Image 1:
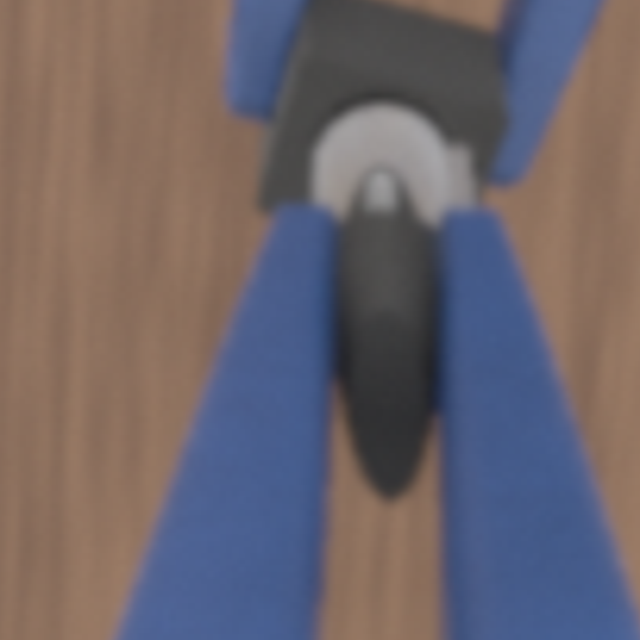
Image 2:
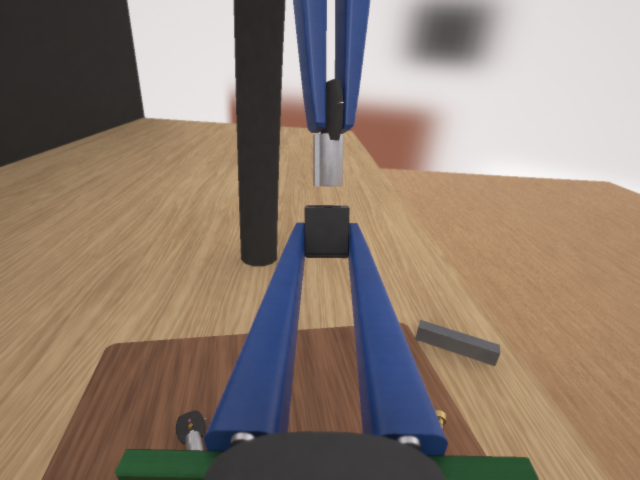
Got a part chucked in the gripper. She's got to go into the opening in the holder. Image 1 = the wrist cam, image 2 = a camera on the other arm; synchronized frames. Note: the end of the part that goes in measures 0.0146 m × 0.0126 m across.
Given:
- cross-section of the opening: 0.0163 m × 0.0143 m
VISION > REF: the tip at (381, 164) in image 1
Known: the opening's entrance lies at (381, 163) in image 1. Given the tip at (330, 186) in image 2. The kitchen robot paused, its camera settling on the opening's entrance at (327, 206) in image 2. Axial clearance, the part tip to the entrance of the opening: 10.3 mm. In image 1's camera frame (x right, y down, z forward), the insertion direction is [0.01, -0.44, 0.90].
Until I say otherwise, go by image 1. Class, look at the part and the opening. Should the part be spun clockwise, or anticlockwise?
clockwise
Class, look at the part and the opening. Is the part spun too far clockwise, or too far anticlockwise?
anticlockwise
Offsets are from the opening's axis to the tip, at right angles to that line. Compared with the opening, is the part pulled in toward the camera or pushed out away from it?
Pulled in
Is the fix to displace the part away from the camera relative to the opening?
Yes
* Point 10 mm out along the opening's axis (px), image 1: (382, 203)
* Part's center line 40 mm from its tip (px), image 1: (386, 362)
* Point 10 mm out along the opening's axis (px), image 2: (327, 186)
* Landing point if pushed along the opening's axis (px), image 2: (329, 207)
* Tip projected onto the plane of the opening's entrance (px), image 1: (380, 124)
